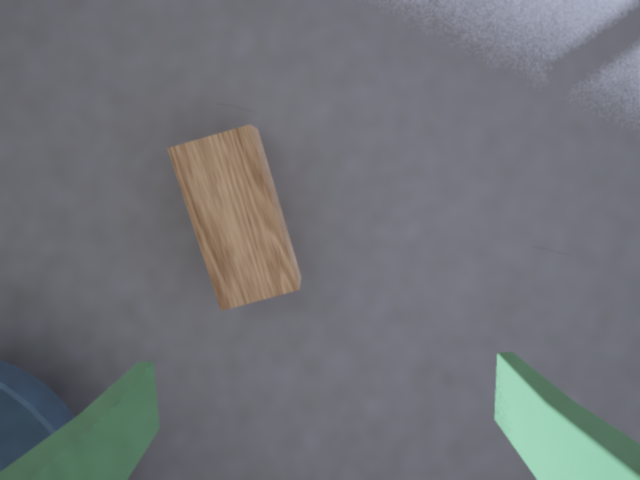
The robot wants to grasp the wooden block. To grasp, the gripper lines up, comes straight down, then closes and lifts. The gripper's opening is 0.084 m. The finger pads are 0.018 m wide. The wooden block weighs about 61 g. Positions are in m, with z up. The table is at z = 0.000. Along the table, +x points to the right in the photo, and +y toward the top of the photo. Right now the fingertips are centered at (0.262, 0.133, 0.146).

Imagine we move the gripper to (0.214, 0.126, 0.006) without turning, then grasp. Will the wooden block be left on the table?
No
